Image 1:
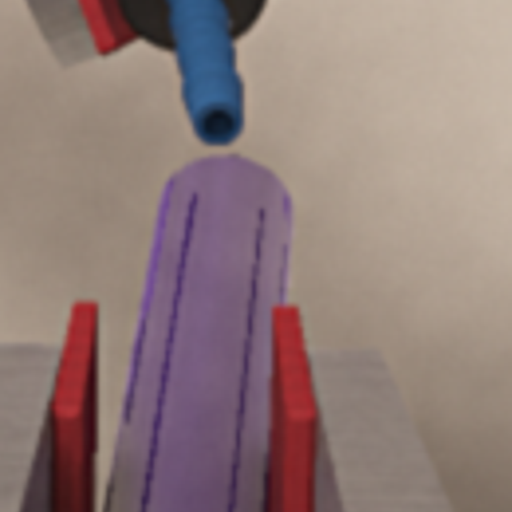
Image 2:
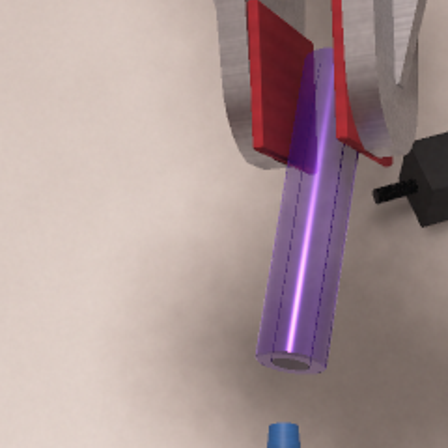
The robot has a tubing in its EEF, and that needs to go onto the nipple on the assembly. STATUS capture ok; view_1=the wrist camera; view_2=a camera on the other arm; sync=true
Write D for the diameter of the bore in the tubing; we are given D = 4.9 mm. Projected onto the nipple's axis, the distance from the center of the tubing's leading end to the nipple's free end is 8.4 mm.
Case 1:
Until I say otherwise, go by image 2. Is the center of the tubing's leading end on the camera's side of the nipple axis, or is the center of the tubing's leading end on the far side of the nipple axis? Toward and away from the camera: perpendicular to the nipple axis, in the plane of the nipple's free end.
Far side
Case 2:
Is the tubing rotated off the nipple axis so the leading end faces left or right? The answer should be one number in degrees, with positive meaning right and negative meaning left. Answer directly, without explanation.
-9
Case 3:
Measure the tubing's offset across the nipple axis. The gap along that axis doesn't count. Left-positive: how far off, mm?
-0.8 mm
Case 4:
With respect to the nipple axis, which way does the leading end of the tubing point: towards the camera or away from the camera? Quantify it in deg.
Away, 3°
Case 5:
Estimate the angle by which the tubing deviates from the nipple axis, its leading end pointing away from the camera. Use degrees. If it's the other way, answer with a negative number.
3
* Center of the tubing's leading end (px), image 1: [226, 211]
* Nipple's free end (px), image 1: [218, 124]
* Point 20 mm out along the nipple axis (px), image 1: [248, 286]
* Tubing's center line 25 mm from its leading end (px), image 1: [195, 447]
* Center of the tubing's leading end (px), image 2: [290, 364]
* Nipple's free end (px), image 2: [283, 426]
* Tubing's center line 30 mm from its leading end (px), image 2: [325, 144]
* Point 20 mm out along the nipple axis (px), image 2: [283, 271]
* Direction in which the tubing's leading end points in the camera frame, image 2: [-0.15, 0.96, -0.24]
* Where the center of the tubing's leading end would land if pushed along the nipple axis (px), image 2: [290, 430]
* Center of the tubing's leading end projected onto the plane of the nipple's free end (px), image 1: [215, 147]
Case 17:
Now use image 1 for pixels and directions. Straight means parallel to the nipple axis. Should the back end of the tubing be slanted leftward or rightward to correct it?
It should be slanted rightward.
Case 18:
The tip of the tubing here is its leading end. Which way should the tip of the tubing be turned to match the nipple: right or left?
Left
